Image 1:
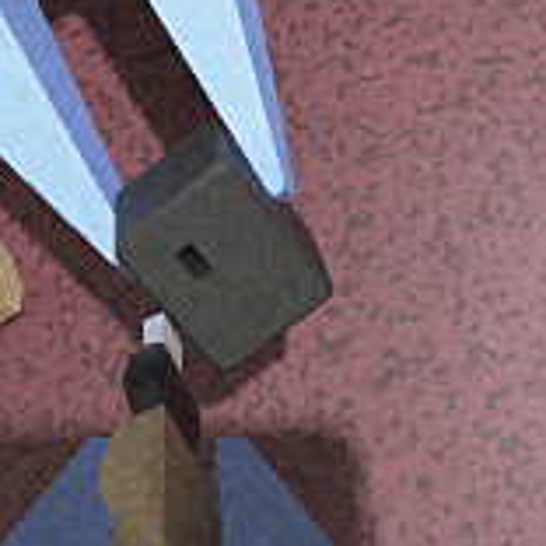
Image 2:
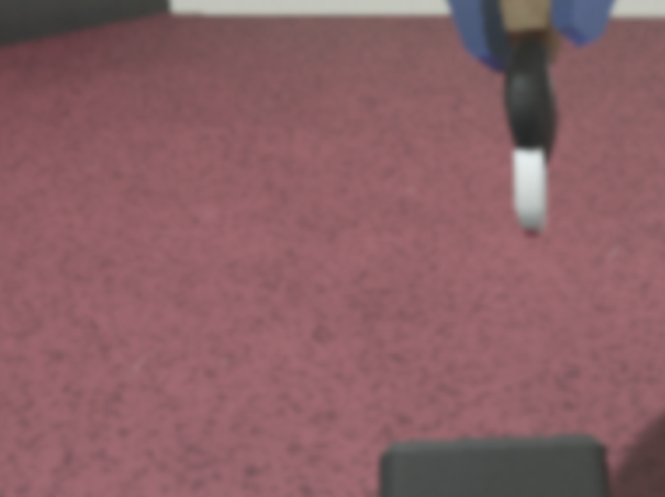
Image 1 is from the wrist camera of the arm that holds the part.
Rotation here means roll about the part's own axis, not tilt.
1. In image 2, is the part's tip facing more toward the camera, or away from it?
toward
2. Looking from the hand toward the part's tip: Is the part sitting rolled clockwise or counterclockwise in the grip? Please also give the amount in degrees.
counterclockwise, 26 degrees
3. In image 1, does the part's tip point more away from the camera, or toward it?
away
